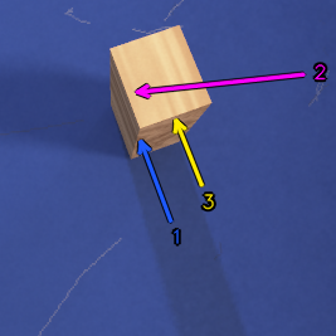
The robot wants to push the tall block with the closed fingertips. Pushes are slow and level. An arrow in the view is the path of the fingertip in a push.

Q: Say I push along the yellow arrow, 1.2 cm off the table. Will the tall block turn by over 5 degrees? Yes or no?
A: Yes

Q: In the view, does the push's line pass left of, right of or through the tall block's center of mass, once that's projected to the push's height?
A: Right of it

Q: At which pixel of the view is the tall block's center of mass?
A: (150, 103)
